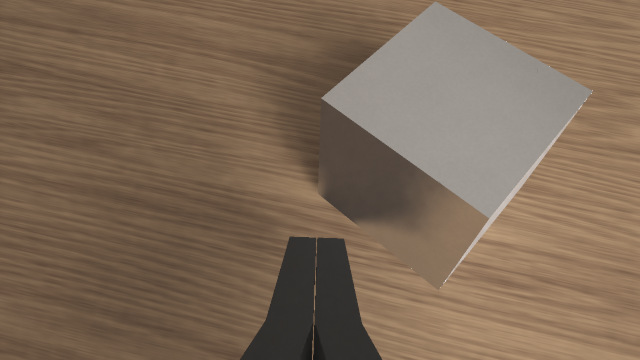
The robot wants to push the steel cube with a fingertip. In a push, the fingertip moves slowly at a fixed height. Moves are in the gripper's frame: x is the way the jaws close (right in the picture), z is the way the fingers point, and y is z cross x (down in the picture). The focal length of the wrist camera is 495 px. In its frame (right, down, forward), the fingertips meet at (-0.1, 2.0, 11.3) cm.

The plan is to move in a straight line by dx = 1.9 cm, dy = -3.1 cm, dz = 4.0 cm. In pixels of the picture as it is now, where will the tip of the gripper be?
(389, 98)

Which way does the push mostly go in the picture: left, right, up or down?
up

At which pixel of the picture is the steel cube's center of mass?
(436, 149)

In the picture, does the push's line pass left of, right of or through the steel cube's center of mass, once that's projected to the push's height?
Left of it

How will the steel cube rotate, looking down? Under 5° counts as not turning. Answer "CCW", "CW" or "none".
CW
